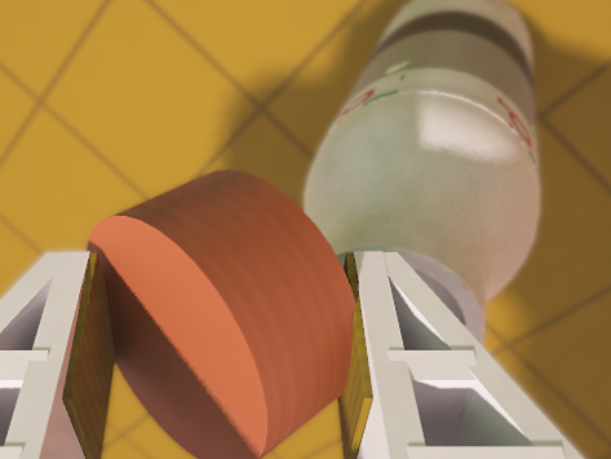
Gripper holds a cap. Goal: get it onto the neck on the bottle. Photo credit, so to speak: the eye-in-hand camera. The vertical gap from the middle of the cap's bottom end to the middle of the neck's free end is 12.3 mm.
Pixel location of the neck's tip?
(387, 326)
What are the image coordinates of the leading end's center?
(261, 290)
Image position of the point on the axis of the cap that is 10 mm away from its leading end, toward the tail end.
(197, 328)
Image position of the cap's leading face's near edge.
(279, 187)
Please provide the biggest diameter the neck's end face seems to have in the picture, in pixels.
180 px
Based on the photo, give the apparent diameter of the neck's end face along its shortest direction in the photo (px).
138 px
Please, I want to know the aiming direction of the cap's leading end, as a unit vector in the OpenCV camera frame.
[0.72, -0.40, 0.57]
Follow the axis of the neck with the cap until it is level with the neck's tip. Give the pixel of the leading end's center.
(287, 238)
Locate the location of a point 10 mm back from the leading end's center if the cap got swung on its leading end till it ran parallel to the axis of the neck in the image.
(234, 341)
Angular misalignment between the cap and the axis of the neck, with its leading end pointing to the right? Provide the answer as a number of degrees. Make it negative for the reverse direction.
27
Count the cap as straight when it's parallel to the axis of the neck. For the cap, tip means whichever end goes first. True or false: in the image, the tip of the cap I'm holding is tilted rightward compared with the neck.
True
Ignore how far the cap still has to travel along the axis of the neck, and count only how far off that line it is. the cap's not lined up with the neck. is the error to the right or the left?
to the left
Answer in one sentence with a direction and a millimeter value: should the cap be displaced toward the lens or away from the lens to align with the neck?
It should be displaced 7.9 mm away from the lens.
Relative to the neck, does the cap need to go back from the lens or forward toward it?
Back from the lens, 7.9 mm.
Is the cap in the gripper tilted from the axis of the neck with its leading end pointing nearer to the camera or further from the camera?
Nearer
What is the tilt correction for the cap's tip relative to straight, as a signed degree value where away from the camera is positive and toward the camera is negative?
+8°
